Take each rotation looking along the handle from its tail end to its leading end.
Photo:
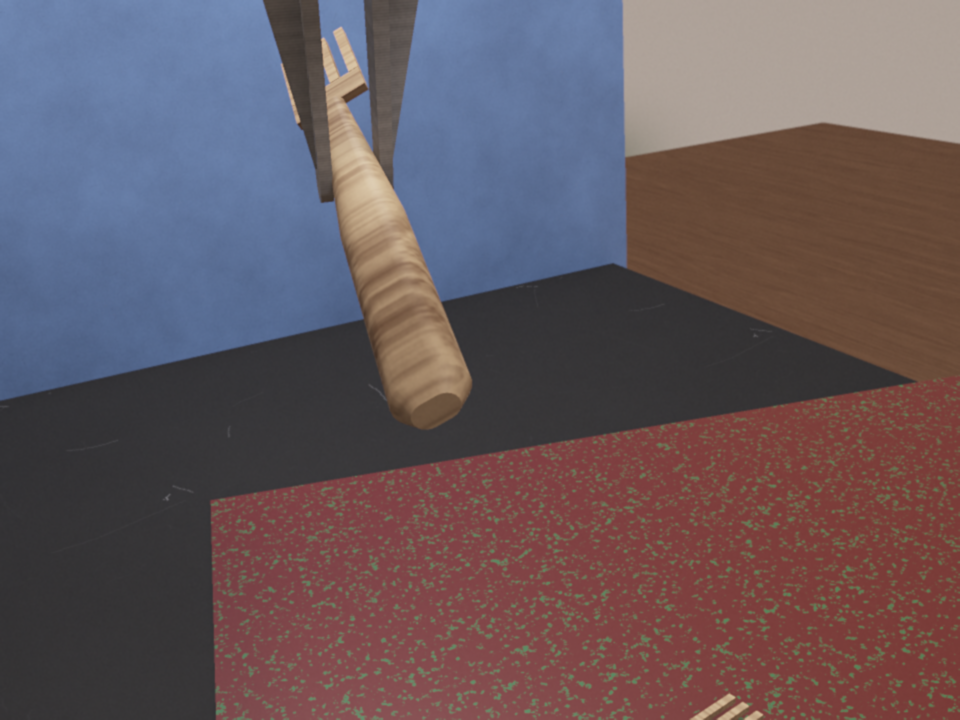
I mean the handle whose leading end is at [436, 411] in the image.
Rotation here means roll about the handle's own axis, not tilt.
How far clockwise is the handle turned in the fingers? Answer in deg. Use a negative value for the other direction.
+27.6

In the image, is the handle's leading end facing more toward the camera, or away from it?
Toward

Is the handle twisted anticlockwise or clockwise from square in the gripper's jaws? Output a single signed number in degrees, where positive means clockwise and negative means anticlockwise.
+27.6
